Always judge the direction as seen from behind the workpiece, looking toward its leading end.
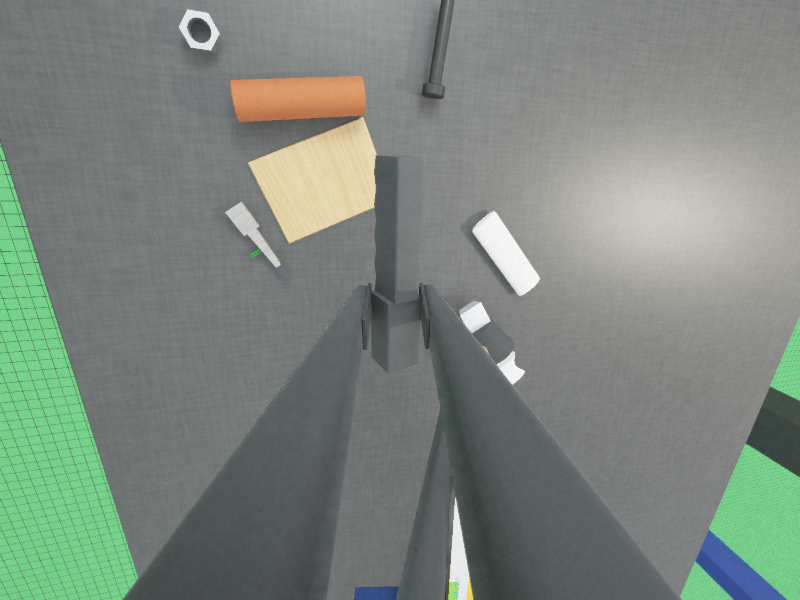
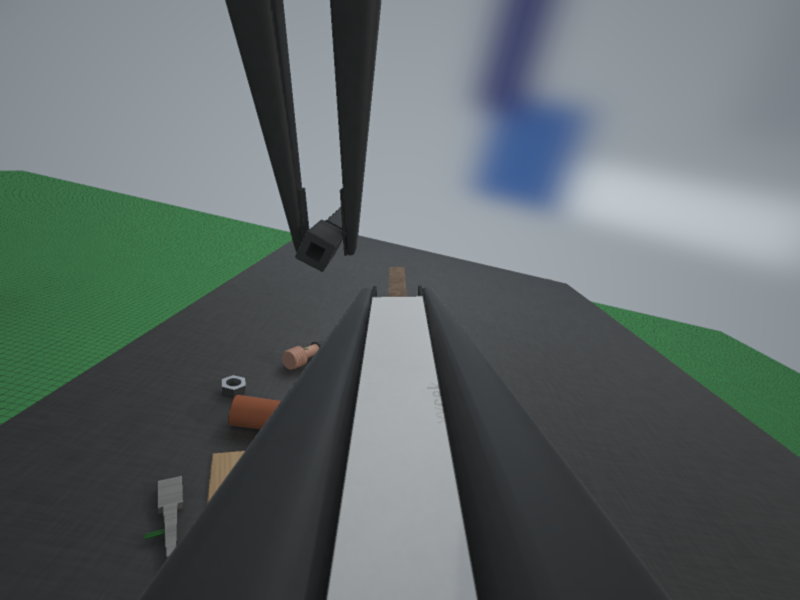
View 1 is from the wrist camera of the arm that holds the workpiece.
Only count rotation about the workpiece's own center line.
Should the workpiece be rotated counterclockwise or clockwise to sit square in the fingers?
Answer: clockwise
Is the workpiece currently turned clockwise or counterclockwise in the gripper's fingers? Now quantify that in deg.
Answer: counterclockwise, 30°
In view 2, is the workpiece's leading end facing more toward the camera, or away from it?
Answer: toward
